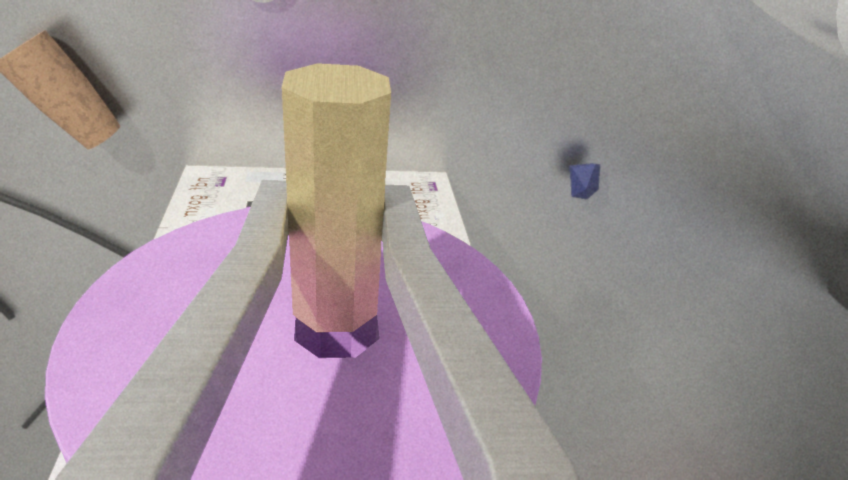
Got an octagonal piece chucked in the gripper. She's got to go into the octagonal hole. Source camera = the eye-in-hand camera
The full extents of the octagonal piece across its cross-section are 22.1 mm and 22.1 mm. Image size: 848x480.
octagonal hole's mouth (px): x=336, y=327
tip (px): x=335, y=303
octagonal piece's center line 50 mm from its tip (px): x=336, y=133
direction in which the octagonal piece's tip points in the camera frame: [-0.09, 0.82, 0.57]
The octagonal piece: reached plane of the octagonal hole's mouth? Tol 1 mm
no
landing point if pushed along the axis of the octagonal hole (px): x=335, y=324
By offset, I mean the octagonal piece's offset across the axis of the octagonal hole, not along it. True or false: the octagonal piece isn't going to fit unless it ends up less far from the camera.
True
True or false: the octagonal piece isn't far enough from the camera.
False
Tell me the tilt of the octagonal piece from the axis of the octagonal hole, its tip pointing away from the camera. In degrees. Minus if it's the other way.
0.7
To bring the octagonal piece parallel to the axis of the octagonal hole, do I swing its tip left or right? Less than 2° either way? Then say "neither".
neither
